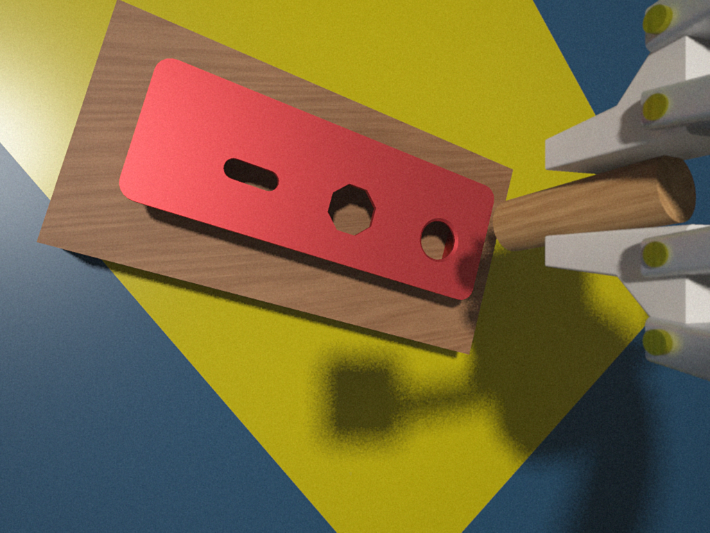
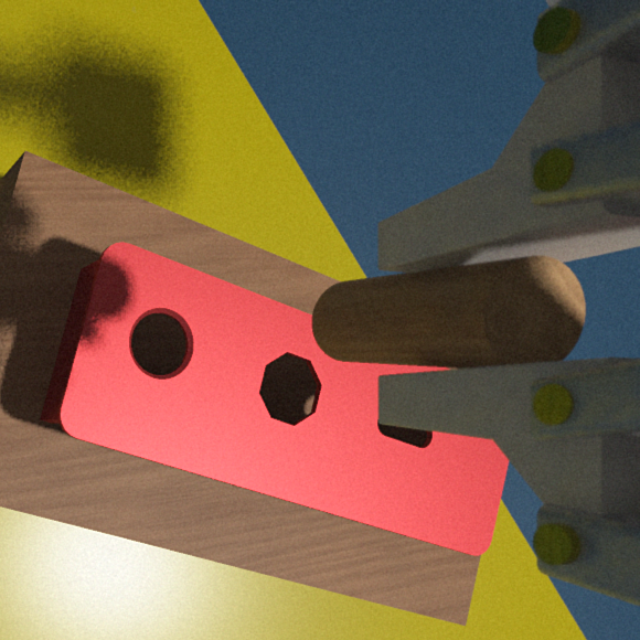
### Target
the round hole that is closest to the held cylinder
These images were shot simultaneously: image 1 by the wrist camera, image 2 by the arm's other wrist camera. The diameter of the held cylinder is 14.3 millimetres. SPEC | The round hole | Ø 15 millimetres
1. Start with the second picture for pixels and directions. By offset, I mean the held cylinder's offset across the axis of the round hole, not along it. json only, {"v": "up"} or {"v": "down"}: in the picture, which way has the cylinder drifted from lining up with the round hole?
{"v": "down"}

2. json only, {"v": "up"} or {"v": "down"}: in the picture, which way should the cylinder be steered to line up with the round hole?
{"v": "up"}

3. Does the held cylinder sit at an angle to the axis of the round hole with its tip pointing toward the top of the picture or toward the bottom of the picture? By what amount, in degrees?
up, 4°

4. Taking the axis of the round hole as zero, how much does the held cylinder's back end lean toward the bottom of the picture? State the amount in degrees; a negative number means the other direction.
4

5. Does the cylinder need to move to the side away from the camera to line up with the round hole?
No

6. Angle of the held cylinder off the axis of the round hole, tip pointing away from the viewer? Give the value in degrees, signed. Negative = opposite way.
10
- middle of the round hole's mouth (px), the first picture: [439, 240]
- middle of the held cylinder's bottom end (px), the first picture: [511, 225]
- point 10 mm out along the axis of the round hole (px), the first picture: [453, 238]
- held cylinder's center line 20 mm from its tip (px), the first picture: [574, 211]
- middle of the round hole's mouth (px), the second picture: [161, 343]
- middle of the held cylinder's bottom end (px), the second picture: [349, 321]
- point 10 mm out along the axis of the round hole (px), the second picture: [181, 339]
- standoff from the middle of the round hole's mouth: 55.3 mm
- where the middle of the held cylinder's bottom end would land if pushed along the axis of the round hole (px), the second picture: [198, 349]
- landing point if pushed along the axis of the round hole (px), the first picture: [417, 236]

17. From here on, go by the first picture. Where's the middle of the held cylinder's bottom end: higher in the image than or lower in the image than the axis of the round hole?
higher

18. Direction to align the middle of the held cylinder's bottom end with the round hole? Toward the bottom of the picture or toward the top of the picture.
down
